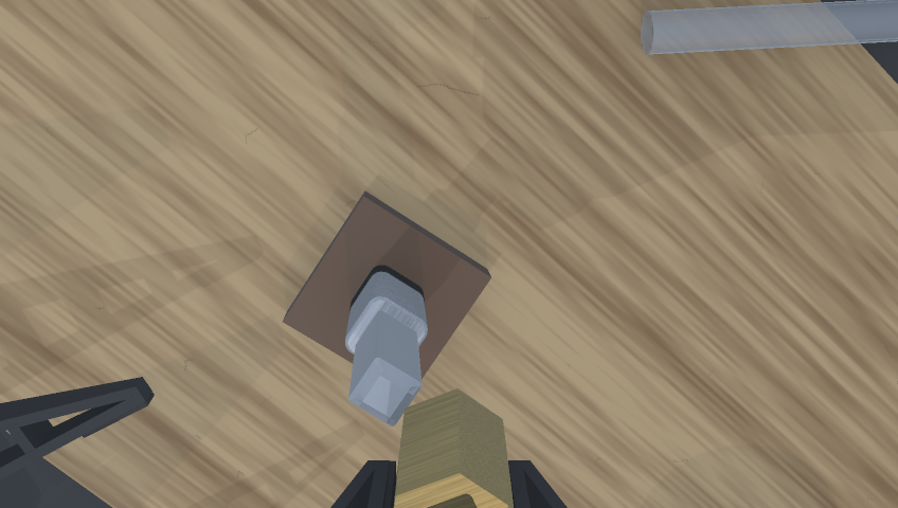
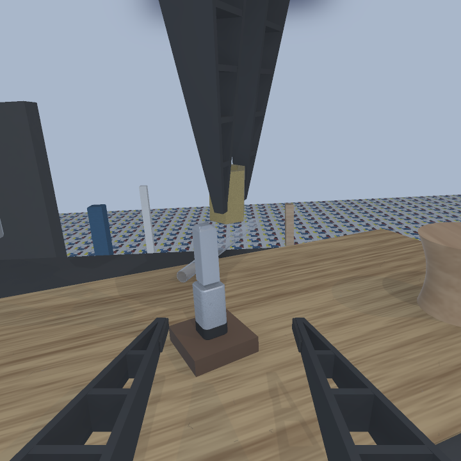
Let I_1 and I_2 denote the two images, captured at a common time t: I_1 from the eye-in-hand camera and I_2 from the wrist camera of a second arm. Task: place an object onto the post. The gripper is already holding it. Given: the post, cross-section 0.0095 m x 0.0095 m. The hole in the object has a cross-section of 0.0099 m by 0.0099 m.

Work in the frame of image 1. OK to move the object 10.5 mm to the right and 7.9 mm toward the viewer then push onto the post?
Not yet. That move goes the wrong way. Swing the object's rear end 4.1° to the right and 5.1° toward the viewer, pivoting on its leading end. Turn it 33.2° anticlockwise, as seen from its rear end. Shift the object 10.5 mm to the left and 7.9 mm toward the viewer. Then push it straight on.
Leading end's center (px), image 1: (450, 437)
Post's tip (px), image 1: (385, 396)
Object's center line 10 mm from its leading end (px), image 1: (450, 470)
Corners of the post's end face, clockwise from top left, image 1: (378, 366), (417, 389), (392, 426), (353, 403)
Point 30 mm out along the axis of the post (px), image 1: (383, 483)
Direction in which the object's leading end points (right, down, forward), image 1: [0.00, -0.31, 0.95]
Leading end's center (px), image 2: (227, 217)
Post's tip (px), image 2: (203, 224)
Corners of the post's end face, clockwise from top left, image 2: (193, 224), (207, 221), (214, 224), (199, 227)
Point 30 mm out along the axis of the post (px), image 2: (199, 162)
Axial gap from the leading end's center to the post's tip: 1.1 mm
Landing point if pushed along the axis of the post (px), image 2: (227, 219)
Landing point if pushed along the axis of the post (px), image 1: (449, 435)

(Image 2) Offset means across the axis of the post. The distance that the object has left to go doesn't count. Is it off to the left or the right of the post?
right

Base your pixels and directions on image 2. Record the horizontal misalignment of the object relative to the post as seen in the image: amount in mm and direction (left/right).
11.8 mm right
